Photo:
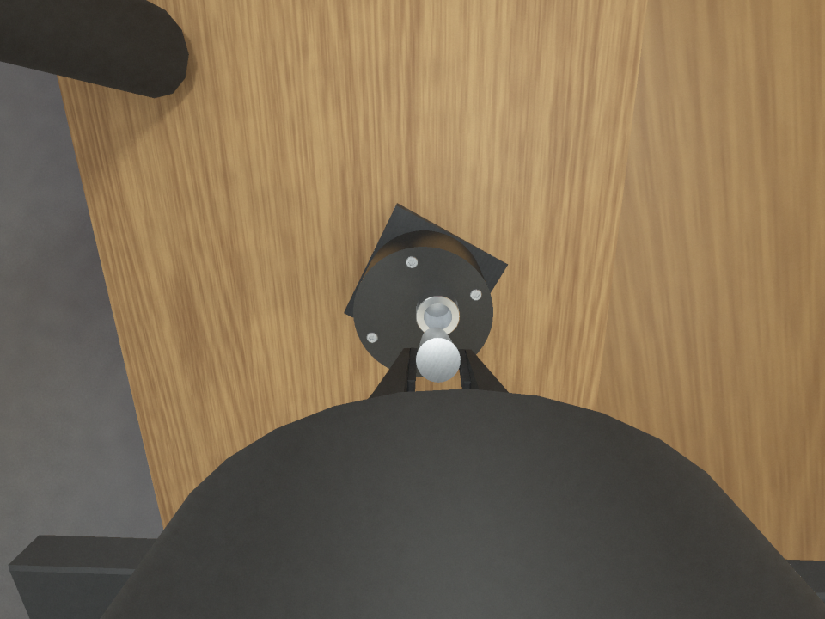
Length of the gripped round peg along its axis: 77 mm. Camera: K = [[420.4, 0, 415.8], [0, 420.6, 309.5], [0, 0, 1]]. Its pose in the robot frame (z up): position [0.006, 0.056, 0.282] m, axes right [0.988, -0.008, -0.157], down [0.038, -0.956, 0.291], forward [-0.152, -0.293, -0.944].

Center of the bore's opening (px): (437, 317)
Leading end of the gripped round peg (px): (435, 341)
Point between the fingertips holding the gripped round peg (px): (437, 353)
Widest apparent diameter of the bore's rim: 29 px
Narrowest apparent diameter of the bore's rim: 26 px
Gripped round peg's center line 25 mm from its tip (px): (435, 345)
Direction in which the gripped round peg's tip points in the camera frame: [0.03, 0.00, 1.00]
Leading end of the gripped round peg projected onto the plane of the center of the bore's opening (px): (434, 322)
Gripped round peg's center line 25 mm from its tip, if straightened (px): (436, 365)
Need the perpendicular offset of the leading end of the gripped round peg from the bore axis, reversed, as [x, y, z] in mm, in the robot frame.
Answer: [1.9, 3.2, 0.0]
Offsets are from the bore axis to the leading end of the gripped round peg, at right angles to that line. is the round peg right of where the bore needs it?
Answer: no
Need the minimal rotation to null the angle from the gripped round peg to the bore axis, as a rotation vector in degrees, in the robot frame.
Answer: [21, 0, -3]
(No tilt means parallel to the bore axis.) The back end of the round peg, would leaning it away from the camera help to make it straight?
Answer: Yes
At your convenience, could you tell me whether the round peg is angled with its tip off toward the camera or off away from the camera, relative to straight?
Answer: Away
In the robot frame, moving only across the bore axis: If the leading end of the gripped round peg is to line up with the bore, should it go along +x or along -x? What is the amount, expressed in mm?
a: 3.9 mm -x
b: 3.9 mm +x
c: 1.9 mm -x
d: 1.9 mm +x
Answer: d
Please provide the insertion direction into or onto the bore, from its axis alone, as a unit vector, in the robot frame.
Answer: [-0.13, 0.07, -0.99]
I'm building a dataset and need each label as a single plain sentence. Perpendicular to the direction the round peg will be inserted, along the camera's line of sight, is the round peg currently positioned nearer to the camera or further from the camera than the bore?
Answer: It is positioned further from the camera.
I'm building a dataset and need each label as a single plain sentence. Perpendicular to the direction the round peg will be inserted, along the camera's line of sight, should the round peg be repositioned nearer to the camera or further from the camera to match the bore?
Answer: It should be repositioned nearer to the camera.
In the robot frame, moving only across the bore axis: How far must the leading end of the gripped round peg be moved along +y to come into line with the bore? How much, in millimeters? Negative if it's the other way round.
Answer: 3.2
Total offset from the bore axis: 3.7 mm
